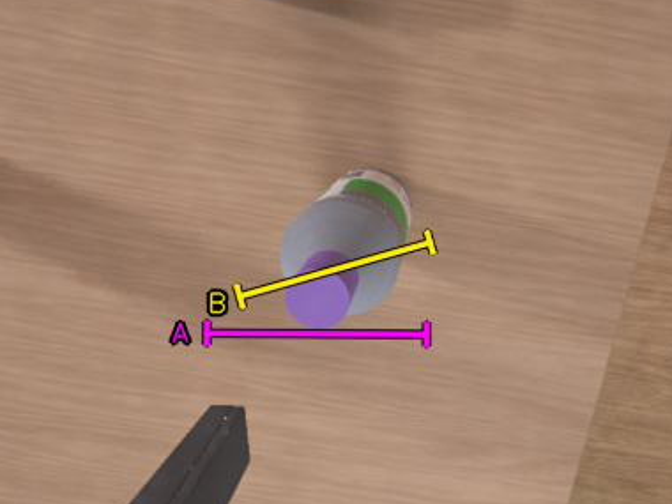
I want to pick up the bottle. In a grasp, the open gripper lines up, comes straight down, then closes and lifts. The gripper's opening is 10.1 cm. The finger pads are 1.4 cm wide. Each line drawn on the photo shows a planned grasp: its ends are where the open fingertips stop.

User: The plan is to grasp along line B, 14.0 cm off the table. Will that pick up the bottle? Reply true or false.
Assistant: true
